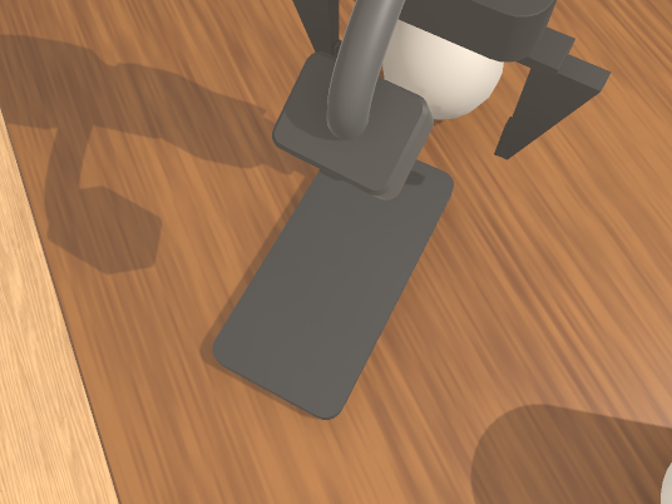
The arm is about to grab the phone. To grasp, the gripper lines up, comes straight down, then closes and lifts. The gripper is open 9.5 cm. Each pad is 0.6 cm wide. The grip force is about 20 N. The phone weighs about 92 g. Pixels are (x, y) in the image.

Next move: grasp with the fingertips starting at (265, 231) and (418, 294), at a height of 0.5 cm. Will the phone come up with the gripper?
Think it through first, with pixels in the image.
Way in: clear.
The fingers overlap it by 0.4 cm from their tips.
Width at the pads: 7.6 cm
Once gripped, the pads press on it head-on.
Weight: about 92 g
Center of mass: (339, 264), 0.3 cm horizontally from the middle of where it's gripped
The pads can hold that.
Answer: Yes
